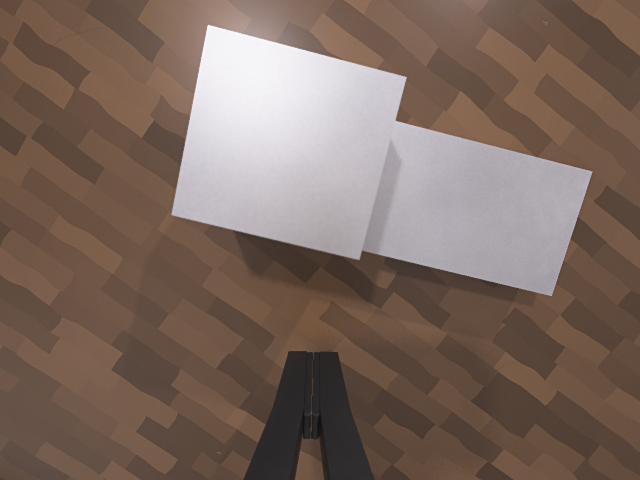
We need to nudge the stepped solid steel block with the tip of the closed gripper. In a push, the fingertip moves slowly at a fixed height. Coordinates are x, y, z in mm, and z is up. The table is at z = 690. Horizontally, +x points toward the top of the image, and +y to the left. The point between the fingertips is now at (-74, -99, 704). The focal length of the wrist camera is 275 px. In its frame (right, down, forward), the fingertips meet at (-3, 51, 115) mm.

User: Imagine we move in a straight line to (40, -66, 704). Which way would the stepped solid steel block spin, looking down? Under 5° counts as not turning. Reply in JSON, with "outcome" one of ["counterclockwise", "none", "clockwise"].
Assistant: {"outcome": "clockwise"}
